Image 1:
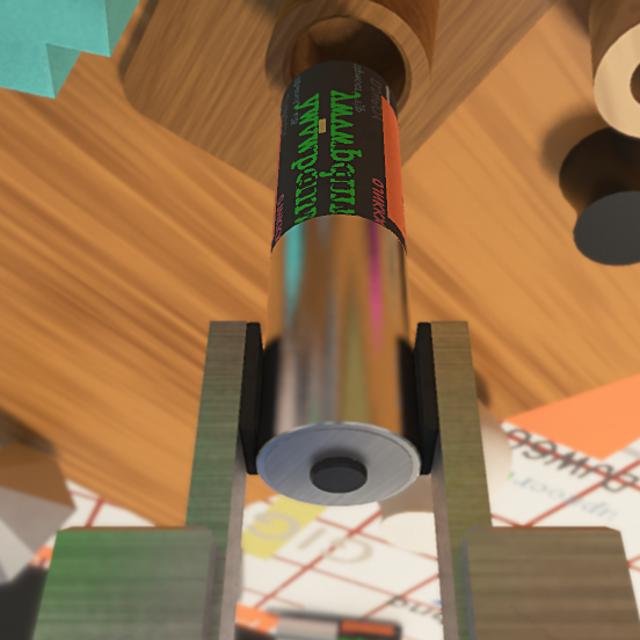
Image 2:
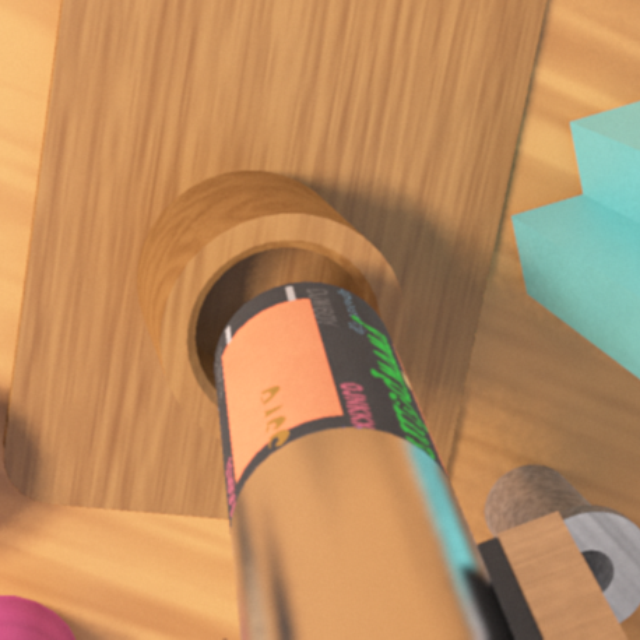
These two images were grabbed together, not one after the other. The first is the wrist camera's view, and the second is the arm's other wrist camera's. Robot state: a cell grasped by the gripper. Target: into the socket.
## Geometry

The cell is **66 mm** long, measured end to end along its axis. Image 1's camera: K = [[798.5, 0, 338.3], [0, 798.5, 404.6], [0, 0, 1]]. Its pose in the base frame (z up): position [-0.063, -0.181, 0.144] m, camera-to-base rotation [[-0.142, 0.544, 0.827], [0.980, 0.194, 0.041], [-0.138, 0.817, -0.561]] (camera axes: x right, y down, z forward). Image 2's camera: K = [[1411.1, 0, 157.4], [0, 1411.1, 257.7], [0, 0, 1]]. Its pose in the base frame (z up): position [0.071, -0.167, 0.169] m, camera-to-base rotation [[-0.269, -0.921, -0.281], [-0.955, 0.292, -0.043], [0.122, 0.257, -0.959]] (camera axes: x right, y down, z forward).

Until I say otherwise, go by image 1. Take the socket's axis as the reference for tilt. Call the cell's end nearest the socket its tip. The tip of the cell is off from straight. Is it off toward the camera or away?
away
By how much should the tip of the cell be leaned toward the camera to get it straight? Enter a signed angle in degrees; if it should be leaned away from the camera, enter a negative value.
2.1°
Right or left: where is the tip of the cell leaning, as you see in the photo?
left
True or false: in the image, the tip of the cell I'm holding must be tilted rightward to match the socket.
True
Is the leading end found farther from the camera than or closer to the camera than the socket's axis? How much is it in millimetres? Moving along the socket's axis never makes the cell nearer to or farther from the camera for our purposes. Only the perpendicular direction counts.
0.0 mm
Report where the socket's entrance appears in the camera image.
(346, 78)
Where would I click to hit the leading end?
(338, 113)
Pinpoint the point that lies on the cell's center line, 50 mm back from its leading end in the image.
(338, 363)
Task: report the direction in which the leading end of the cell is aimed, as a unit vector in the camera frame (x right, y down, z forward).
[0.00, -0.82, 0.57]
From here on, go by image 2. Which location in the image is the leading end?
(303, 364)
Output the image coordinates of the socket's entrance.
(284, 336)
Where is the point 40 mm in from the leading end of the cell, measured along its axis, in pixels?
(356, 574)
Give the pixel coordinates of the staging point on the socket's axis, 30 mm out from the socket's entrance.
(355, 441)
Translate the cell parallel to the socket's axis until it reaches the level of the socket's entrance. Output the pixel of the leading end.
(284, 336)
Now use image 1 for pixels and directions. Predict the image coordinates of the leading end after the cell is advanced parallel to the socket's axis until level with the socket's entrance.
(346, 78)
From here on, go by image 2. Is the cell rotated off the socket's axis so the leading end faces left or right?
right
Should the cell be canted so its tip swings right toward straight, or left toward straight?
Left
